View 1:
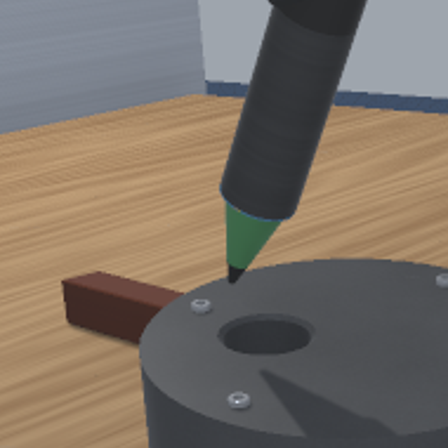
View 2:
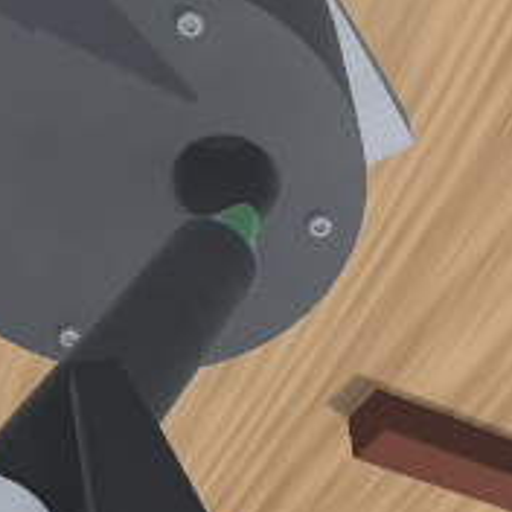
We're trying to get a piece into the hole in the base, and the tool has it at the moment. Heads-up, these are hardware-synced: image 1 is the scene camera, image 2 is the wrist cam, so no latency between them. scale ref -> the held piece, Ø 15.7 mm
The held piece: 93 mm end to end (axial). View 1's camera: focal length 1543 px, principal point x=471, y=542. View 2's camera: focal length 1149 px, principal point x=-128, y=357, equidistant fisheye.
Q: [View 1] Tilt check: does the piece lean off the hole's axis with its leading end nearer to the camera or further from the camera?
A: Further

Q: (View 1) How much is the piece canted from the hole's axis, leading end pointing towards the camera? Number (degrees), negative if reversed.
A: -13.1

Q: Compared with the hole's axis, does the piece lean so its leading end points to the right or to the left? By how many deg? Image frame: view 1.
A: 17.6° left

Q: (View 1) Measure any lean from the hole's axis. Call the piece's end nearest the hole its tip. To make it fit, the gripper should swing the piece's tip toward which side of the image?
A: Right

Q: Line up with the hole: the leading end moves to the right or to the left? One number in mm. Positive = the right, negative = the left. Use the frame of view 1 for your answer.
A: 7

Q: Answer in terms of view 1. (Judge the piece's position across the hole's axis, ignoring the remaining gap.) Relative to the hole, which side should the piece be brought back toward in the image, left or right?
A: Right

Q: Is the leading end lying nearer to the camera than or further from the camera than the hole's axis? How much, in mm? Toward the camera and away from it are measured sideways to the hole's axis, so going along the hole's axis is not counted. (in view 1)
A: 2 mm nearer

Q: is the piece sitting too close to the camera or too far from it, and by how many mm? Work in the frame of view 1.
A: too close to the camera, 2 mm
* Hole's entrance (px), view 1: x=266, y=333
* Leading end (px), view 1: x=231, y=281
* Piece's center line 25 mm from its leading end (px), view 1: x=263, y=180
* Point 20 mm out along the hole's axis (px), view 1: x=262, y=244
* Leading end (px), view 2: x=255, y=202
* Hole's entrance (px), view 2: x=222, y=182
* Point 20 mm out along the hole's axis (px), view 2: x=223, y=248
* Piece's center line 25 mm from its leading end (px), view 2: x=201, y=274
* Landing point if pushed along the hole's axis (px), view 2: x=252, y=161
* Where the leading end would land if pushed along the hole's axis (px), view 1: x=235, y=339

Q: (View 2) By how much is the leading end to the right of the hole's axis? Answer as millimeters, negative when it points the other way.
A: 6

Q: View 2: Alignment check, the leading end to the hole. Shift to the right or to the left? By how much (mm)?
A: 6 mm left

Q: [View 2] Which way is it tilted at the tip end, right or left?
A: right

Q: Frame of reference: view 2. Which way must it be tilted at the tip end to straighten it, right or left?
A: left

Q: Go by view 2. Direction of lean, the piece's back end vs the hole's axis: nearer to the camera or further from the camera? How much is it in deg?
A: 6.7° nearer

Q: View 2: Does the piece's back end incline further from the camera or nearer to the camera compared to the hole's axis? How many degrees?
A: 6.7° nearer
